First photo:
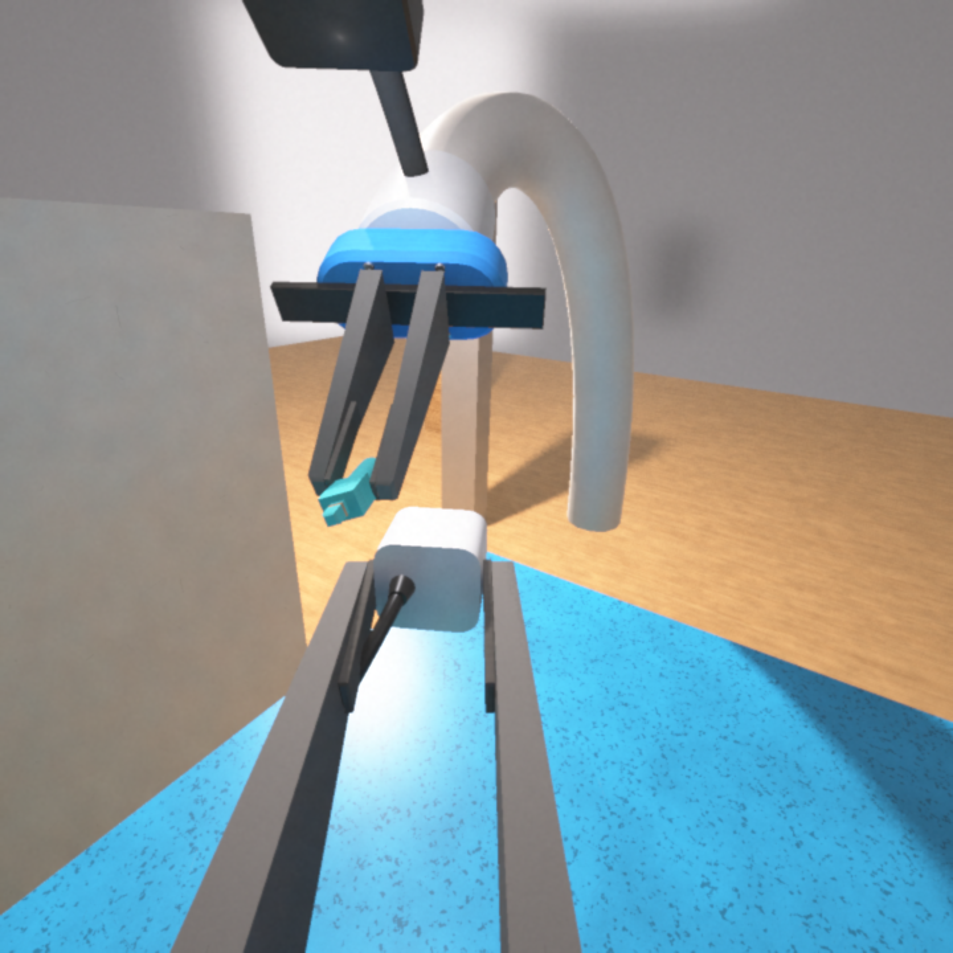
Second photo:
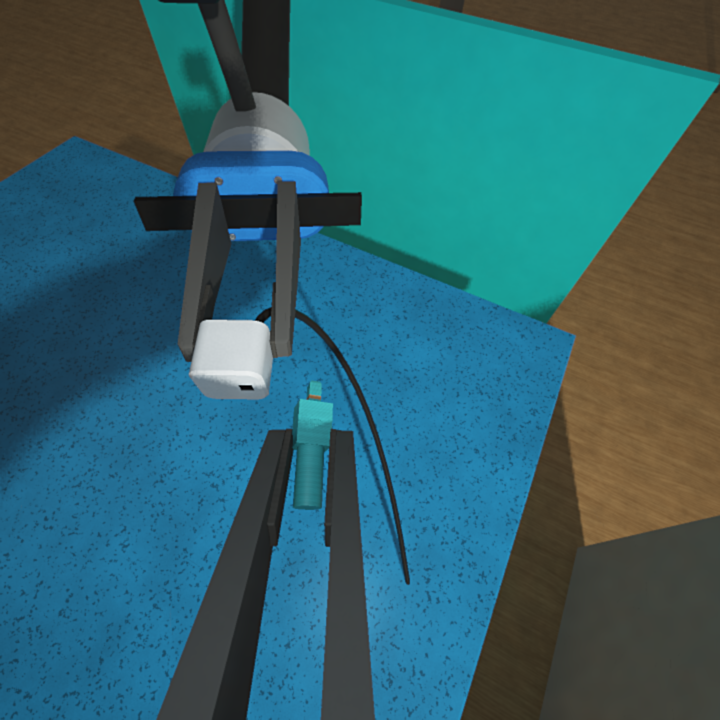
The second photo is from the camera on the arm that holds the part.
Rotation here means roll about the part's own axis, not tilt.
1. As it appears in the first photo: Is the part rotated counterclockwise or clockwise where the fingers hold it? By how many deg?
counterclockwise, 19°
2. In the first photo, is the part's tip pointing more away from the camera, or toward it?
toward
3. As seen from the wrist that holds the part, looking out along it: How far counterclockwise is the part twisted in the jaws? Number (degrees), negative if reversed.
-19
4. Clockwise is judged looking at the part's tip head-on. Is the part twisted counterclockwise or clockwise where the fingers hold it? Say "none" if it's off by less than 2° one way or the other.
counterclockwise
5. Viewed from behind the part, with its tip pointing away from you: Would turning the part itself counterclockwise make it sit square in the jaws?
yes
